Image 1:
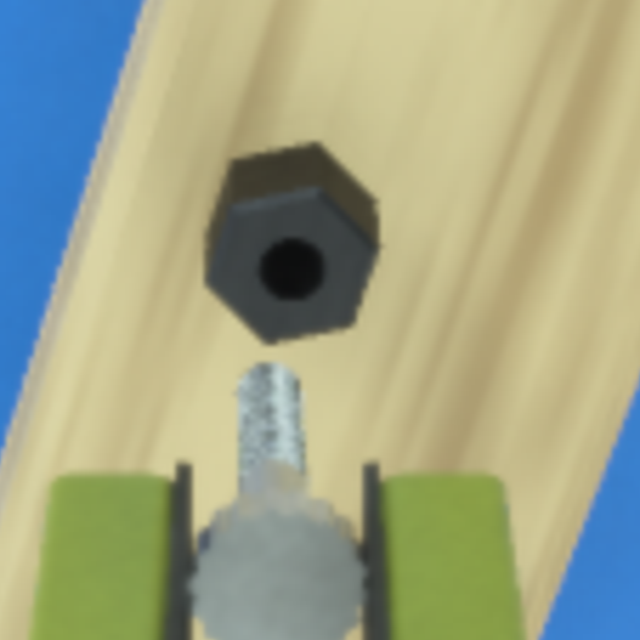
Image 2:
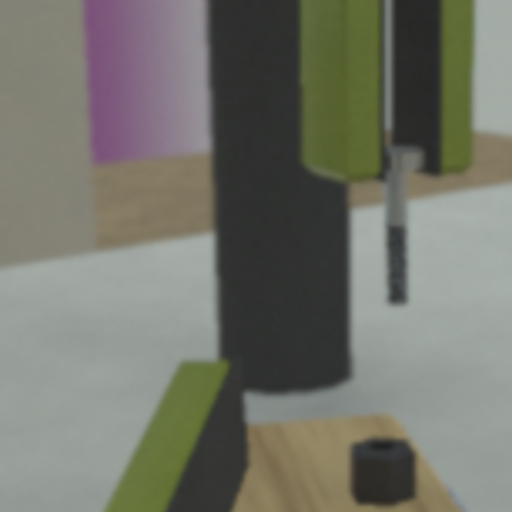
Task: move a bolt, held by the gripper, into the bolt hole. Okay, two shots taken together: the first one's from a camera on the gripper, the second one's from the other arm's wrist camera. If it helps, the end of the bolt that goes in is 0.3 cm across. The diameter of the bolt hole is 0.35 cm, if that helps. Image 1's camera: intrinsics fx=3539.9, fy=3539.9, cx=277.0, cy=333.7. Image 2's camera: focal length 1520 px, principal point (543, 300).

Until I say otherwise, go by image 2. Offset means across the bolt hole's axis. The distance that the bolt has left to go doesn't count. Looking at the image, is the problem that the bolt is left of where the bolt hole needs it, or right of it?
It's right of it.

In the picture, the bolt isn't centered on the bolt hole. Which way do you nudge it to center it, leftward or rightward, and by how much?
Leftward, 2 mm

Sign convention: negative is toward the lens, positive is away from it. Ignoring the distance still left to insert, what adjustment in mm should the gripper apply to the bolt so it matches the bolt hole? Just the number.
1

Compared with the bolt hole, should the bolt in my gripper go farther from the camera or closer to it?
It should go farther from the camera.
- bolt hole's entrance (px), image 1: (292, 269)
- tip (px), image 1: (268, 390)
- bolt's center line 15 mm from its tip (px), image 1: (276, 537)
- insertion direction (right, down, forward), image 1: [-0.01, -0.39, 0.92]
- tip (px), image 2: (397, 303)
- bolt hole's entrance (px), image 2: (382, 446)
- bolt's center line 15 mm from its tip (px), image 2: (395, 188)
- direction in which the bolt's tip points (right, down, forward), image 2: [-0.01, 0.97, 0.25]
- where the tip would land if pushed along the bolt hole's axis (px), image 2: (398, 448)
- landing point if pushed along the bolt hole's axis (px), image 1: (267, 231)
